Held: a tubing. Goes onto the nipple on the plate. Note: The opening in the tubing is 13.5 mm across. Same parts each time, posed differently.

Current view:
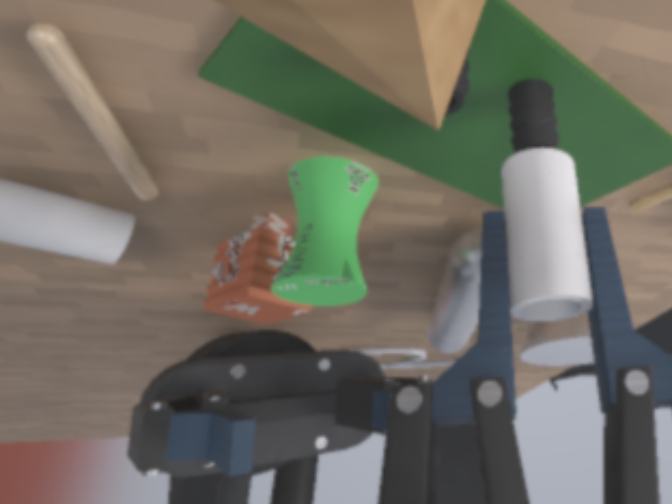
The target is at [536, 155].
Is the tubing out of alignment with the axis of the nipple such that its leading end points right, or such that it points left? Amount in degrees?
0°
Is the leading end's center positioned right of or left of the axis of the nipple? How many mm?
0.0 mm
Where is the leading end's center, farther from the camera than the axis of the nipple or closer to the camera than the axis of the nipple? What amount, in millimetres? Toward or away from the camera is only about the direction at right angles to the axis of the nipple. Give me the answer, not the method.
0.0 mm

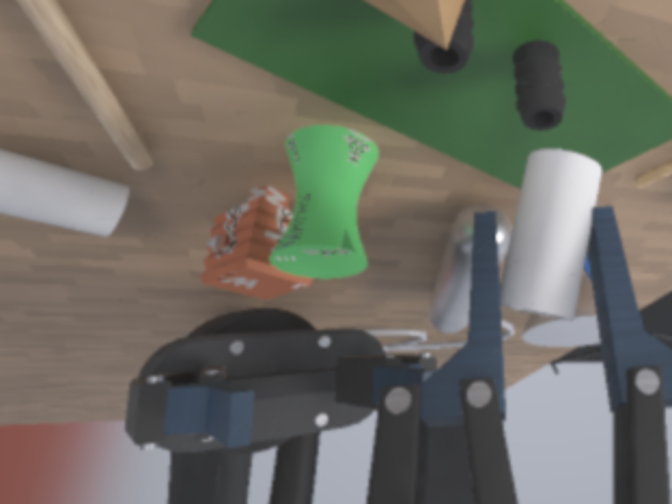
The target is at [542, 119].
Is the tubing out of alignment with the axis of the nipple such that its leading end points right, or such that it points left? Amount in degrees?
Right, 17°
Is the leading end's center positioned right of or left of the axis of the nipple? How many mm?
Right, 4.4 mm
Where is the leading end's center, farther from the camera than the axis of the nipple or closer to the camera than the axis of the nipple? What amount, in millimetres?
Farther, 5.0 mm

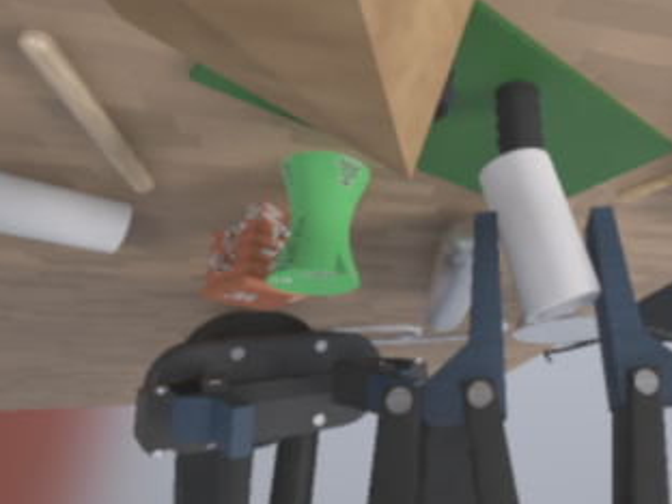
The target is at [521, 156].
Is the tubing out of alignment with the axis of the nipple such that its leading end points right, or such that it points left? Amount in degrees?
Left, 14°
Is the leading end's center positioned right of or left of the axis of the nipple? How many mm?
Left, 2.2 mm
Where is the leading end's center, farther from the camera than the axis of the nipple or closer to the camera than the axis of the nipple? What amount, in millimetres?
Closer, 5.2 mm

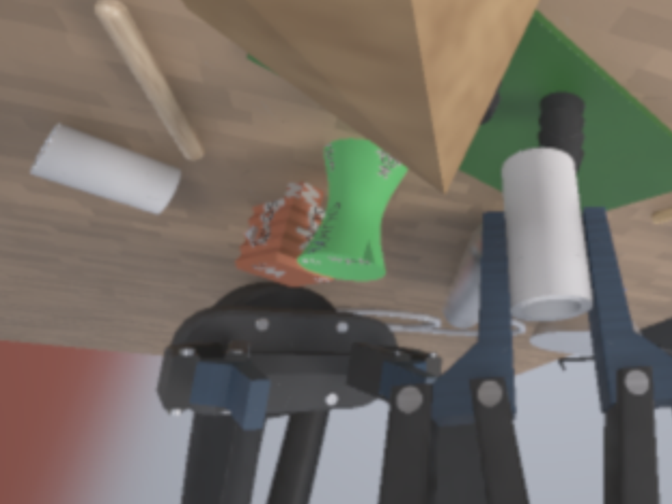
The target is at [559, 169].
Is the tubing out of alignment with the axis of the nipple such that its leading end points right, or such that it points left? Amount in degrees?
Left, 8°
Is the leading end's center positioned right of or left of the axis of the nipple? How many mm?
Left, 5.7 mm
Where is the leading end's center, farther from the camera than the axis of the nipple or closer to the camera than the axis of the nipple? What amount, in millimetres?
Closer, 3.8 mm

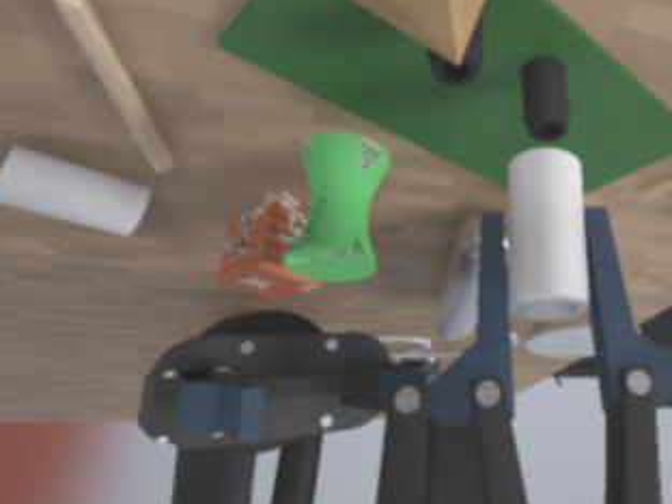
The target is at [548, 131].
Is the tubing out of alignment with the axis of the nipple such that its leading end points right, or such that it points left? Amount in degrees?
Right, 2°
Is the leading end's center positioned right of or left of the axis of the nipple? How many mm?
Left, 1.7 mm
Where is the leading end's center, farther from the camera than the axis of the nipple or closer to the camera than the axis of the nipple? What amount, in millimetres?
Farther, 2.2 mm

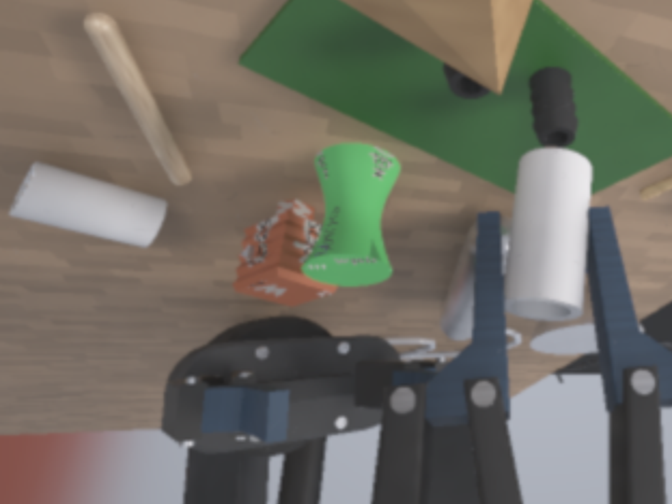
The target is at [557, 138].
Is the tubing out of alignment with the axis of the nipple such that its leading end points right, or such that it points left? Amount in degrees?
Right, 11°
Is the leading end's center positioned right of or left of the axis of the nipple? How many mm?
Left, 1.4 mm
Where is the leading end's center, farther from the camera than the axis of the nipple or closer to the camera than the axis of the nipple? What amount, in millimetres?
Closer, 5.1 mm

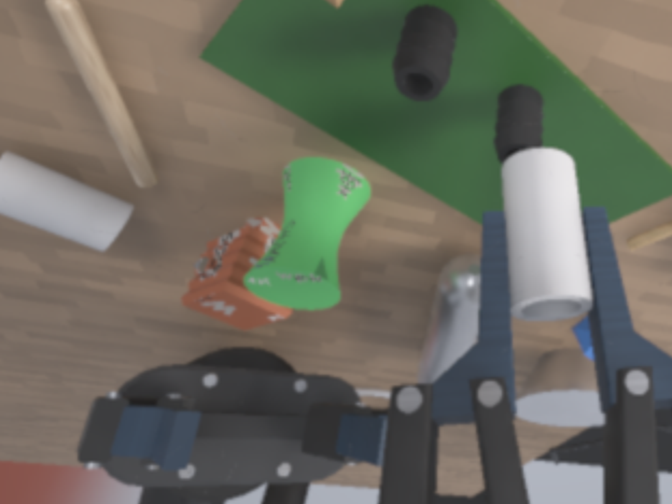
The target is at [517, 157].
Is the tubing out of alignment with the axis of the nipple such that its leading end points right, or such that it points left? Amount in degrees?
Left, 6°
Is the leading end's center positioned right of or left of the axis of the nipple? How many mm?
Right, 5.3 mm
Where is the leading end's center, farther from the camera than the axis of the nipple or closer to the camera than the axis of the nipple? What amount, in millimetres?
Farther, 1.9 mm

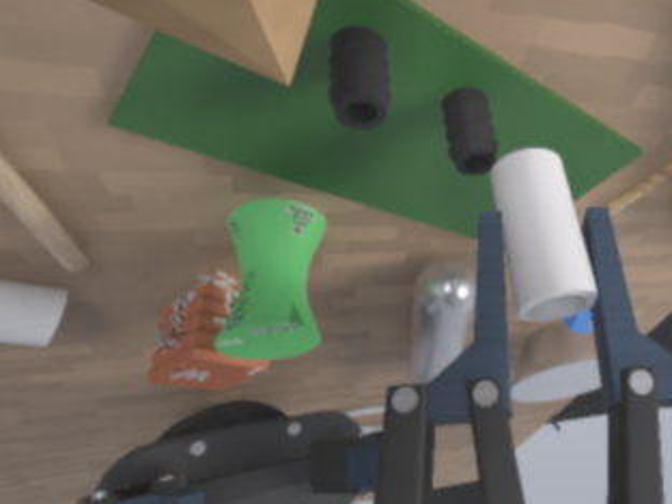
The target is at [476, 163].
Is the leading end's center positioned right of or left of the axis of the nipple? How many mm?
Right, 12.0 mm
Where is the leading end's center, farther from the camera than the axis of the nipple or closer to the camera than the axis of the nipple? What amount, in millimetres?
Farther, 4.8 mm
